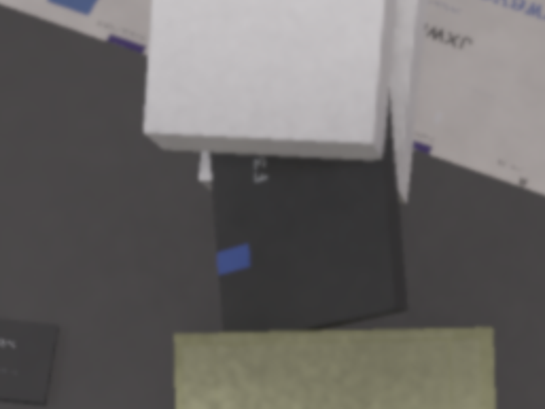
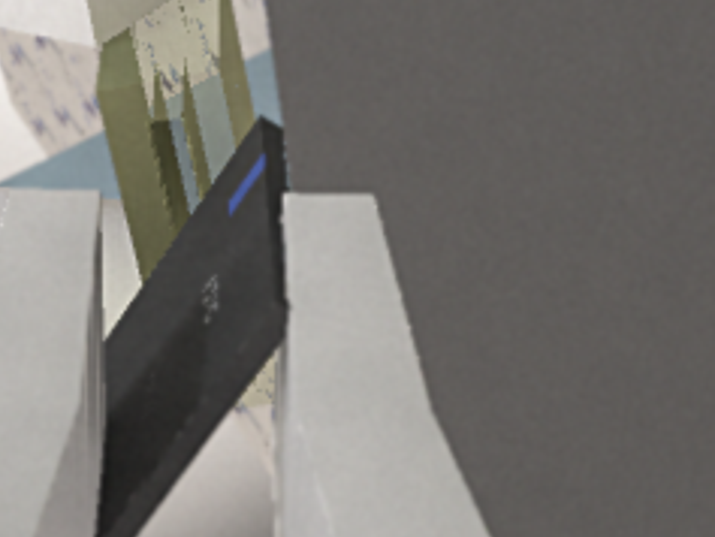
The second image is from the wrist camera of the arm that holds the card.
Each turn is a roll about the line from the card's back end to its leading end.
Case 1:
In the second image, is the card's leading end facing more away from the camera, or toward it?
Away
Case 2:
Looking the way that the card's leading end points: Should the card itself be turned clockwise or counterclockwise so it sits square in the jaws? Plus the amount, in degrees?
31° counterclockwise
